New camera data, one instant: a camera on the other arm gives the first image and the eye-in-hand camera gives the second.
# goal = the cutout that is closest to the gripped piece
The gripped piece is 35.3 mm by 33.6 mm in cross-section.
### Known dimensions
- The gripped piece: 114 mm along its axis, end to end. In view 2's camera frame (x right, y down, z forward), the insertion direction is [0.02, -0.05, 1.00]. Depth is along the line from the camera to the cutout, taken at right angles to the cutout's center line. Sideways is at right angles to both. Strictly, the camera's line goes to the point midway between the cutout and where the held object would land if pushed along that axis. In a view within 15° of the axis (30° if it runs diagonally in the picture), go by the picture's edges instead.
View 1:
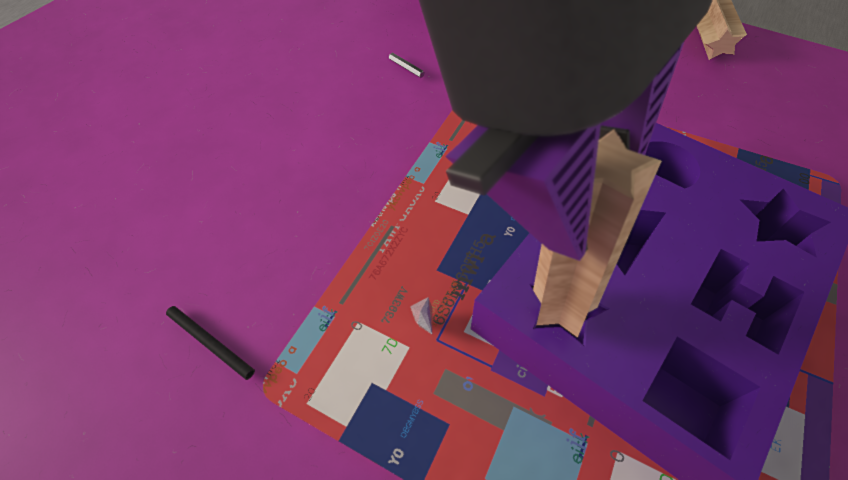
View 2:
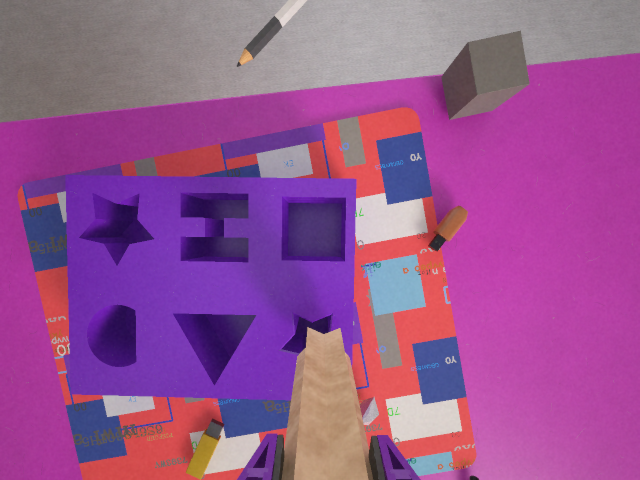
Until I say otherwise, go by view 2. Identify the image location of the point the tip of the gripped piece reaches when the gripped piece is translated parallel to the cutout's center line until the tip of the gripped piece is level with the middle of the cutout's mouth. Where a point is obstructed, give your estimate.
x=323, y=341
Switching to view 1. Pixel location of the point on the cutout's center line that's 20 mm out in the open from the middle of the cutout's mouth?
x=574, y=291
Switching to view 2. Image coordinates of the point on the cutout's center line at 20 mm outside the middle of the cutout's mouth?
x=310, y=352
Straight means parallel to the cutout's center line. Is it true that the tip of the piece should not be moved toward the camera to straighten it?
Yes
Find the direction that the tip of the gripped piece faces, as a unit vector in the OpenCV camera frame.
[0.01, -0.13, 0.99]
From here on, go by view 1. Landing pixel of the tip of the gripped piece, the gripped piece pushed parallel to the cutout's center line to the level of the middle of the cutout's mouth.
x=557, y=316
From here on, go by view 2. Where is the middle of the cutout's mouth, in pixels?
x=311, y=340
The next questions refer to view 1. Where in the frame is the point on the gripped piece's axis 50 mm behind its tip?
x=577, y=258
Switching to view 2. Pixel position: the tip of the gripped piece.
x=323, y=347
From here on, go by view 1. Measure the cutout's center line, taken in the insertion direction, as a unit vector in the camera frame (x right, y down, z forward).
[0.03, 0.55, 0.84]
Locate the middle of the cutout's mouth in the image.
x=566, y=306
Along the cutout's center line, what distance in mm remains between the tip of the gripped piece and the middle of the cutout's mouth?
11 mm
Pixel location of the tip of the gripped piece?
x=562, y=308
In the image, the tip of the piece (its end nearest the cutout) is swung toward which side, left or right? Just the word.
right
